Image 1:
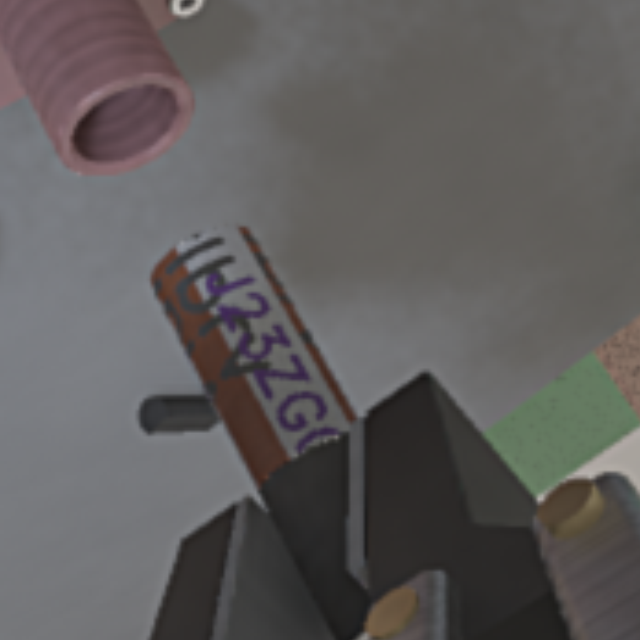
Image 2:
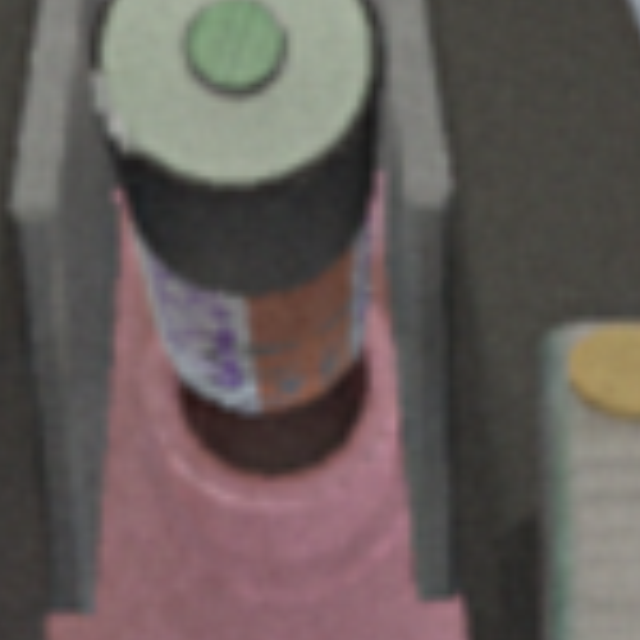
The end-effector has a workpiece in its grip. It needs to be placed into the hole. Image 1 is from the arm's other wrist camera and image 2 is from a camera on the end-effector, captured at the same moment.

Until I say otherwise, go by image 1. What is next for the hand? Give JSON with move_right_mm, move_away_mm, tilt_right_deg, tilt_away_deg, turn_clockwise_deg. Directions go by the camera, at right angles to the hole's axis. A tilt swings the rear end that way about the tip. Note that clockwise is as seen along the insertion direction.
{"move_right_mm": -0.1, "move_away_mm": -0.1, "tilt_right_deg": 0, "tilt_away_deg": 0, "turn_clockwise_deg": 0}
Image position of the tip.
(202, 259)
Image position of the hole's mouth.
(128, 129)
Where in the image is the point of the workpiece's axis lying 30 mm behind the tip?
(314, 464)
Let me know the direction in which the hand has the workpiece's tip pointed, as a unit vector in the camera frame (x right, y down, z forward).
[-0.48, -0.81, 0.34]
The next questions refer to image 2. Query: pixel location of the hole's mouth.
(272, 374)
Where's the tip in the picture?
(262, 301)
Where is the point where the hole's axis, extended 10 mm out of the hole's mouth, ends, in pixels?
(268, 344)
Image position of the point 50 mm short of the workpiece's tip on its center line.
(236, 51)
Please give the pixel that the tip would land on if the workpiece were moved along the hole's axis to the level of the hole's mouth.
(271, 371)
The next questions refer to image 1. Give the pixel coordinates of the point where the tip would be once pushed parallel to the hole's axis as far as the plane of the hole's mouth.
(129, 129)
